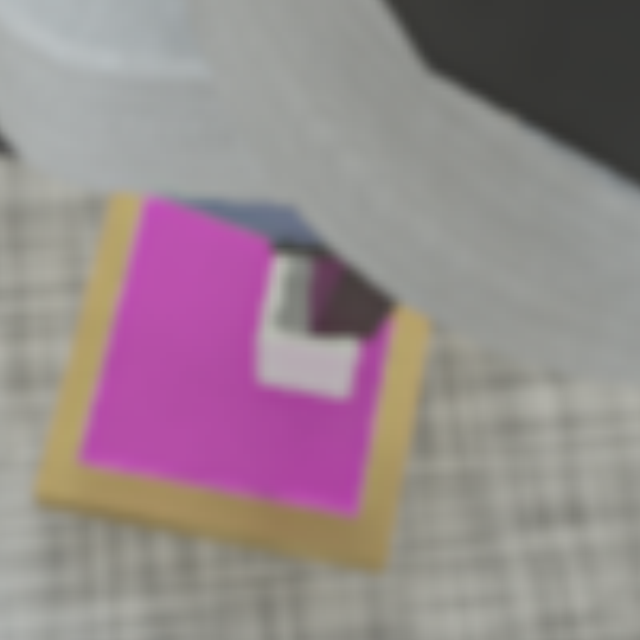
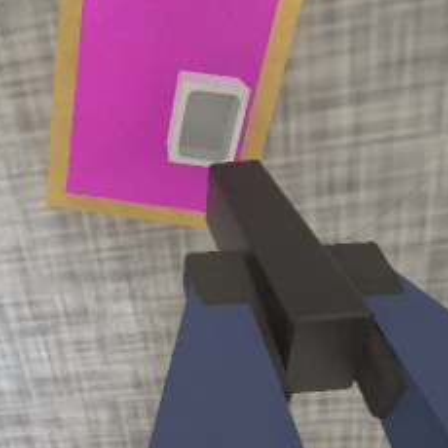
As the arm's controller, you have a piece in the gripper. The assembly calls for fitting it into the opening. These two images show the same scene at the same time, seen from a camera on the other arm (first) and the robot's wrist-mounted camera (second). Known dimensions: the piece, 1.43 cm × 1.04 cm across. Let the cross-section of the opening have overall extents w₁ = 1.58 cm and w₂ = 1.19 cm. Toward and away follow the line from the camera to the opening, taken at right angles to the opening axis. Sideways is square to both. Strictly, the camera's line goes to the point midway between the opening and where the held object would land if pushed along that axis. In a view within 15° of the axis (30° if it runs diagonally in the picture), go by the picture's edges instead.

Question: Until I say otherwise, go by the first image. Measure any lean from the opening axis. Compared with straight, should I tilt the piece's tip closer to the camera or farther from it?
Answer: Closer to the camera.

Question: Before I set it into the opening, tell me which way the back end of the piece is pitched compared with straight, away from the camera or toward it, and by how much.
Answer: Toward the camera by 7°

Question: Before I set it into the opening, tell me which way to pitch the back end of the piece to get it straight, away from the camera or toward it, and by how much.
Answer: Away from the camera by 7°

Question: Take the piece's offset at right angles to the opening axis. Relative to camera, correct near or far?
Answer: Far

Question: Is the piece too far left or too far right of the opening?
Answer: right

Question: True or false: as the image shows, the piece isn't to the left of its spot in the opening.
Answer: True

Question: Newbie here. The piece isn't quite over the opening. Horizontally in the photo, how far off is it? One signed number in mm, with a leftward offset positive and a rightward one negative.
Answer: -3.9 mm

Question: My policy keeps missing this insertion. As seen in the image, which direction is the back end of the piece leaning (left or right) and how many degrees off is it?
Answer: Right, 8 degrees

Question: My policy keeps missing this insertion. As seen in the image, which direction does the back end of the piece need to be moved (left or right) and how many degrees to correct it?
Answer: Left, 8 degrees

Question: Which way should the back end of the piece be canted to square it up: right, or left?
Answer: It should be canted left.

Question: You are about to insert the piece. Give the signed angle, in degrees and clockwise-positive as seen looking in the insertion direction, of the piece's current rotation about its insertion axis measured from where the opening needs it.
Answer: -10°

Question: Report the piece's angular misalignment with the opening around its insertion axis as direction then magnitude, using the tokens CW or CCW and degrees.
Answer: CCW 10
